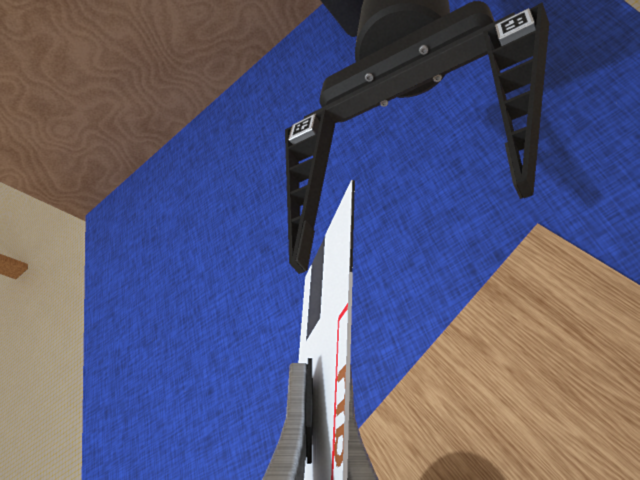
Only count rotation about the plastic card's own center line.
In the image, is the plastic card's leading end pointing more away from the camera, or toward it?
Away
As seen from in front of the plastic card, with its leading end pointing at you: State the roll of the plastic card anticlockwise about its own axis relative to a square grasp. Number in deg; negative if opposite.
14
